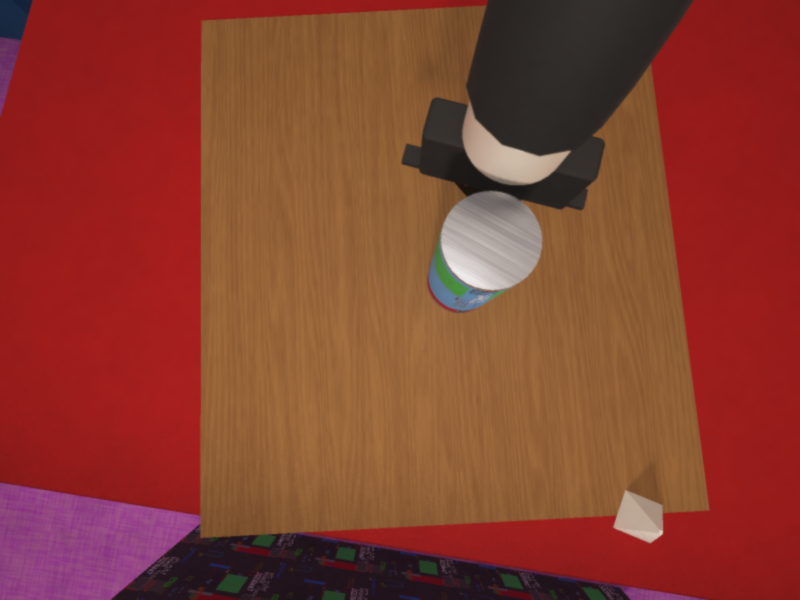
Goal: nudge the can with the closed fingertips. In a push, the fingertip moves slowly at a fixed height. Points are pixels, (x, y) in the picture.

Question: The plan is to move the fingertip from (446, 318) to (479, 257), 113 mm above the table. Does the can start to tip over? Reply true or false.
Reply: true
